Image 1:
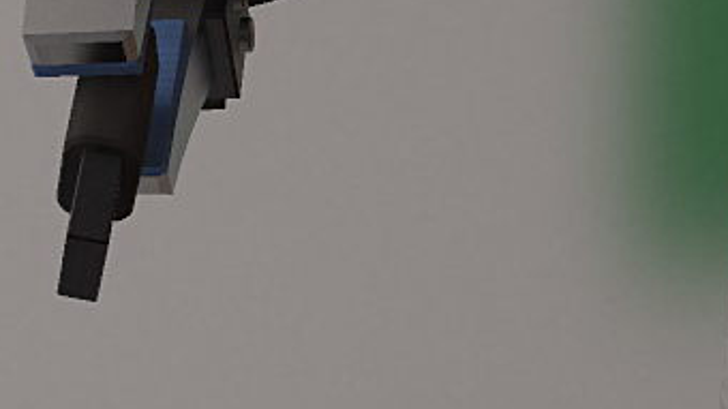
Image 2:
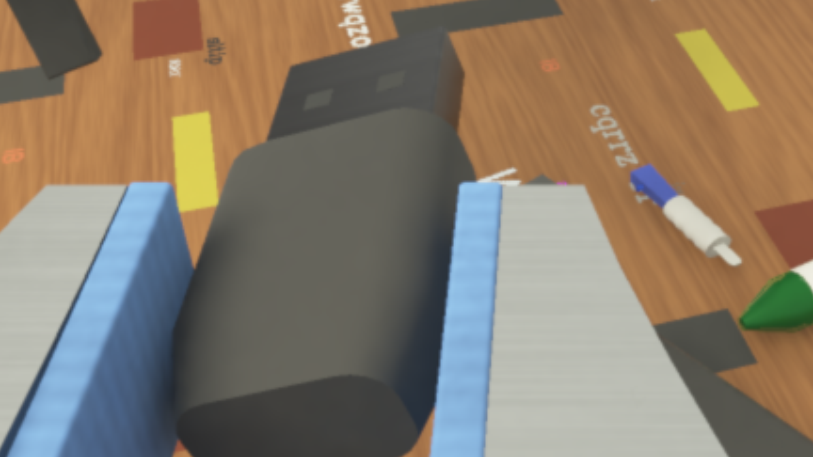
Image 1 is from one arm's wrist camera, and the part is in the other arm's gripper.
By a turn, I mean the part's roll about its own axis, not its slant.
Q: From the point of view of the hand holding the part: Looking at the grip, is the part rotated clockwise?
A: no
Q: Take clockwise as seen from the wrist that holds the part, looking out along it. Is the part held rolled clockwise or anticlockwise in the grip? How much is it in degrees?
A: anticlockwise, 17 deg
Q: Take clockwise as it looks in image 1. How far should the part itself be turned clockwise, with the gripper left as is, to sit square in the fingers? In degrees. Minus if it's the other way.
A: -17
